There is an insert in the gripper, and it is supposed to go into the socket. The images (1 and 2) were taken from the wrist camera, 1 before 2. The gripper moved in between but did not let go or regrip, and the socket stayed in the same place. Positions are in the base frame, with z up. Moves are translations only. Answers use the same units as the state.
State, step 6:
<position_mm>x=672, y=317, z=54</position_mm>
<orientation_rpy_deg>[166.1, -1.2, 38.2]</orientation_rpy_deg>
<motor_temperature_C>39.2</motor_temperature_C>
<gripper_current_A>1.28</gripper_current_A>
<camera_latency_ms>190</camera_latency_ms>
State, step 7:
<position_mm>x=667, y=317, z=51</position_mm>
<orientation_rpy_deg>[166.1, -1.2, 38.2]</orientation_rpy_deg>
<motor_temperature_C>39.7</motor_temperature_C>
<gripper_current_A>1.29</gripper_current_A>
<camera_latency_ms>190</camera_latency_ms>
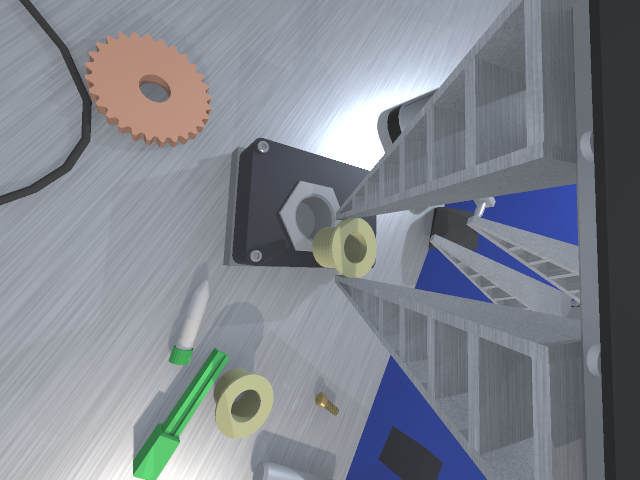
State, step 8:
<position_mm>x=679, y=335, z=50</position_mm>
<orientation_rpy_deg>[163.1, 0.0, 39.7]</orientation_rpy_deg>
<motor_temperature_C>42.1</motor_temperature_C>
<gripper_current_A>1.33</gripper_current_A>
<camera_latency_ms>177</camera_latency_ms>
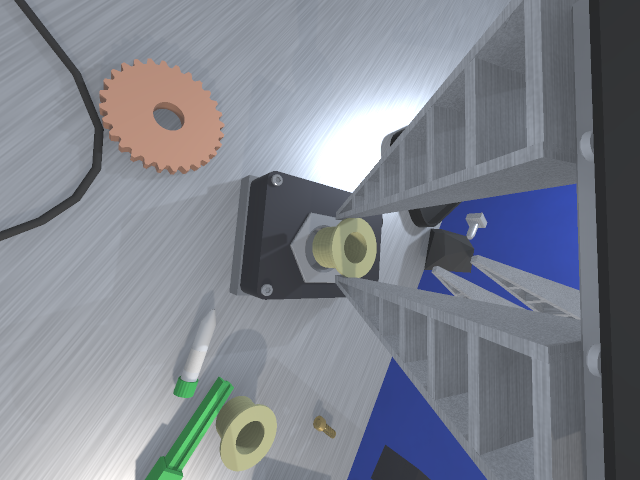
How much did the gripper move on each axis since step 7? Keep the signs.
x=12, y=18, z=-1
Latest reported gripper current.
1.33 A
